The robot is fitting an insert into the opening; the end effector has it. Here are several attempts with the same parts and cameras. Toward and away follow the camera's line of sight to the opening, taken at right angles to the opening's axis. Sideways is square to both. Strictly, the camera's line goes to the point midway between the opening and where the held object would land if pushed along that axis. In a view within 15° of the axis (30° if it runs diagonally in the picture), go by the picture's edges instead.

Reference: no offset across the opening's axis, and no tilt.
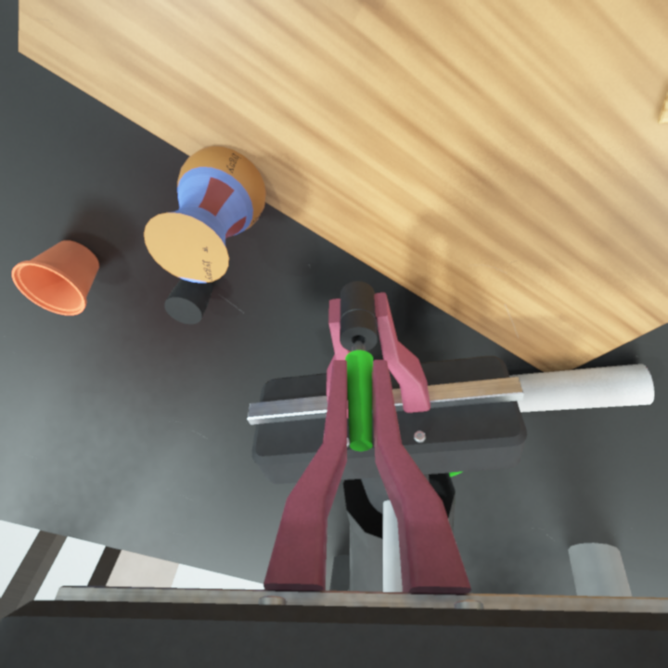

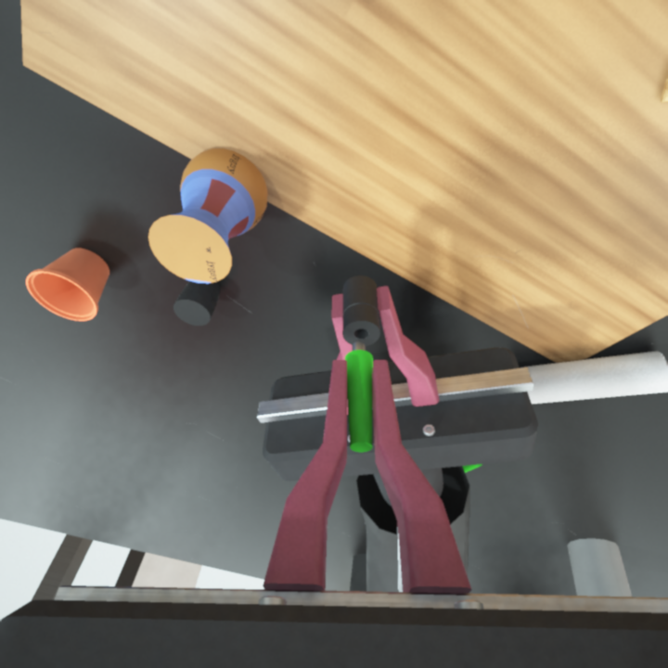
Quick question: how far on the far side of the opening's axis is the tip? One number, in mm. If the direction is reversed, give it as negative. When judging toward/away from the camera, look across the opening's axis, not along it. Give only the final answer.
+0.5

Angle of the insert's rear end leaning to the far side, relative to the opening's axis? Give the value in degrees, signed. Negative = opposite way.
+2.5
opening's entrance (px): (361, 334)
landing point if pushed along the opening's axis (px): (358, 335)
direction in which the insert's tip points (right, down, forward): [0.02, -0.76, 0.65]

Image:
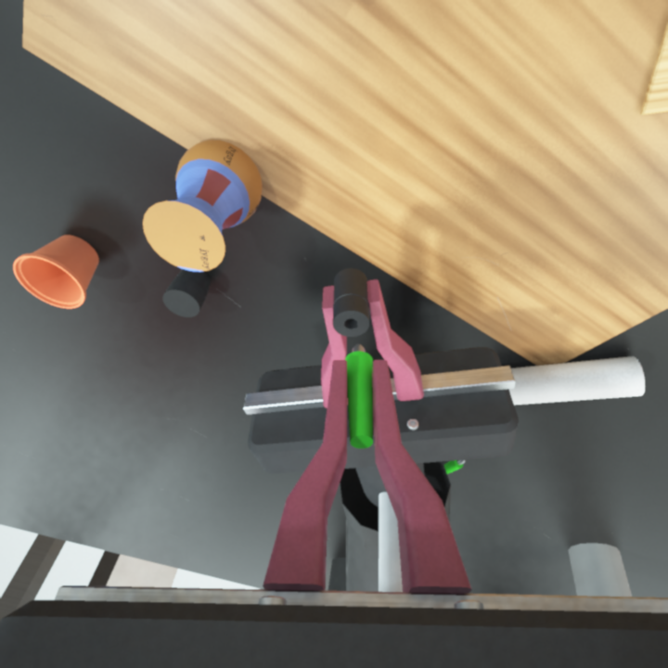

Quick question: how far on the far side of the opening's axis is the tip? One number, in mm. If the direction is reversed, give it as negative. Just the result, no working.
+2.8

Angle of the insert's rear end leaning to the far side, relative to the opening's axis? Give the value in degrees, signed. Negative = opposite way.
-4.3
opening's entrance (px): (351, 324)
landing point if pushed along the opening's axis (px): (357, 329)
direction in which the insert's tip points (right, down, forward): [0.02, -0.66, 0.75]

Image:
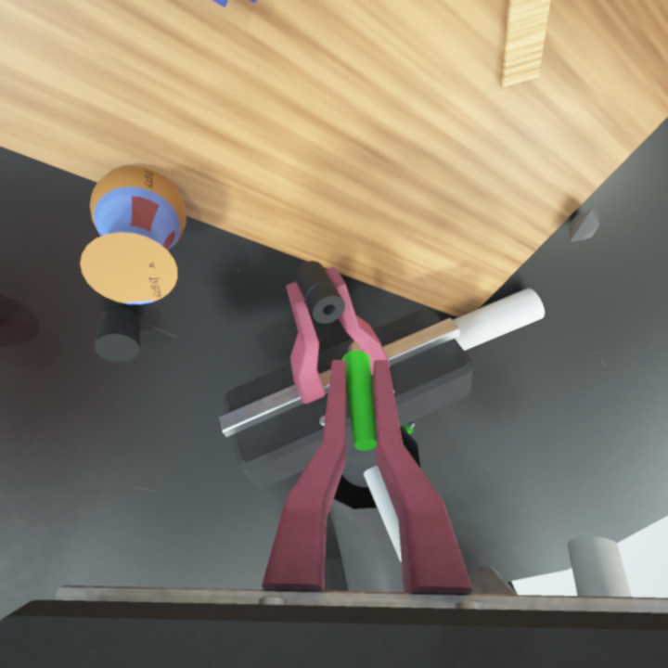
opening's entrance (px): (329, 310)
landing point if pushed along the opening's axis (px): (333, 308)
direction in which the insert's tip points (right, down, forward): [-0.05, -0.71, 0.70]
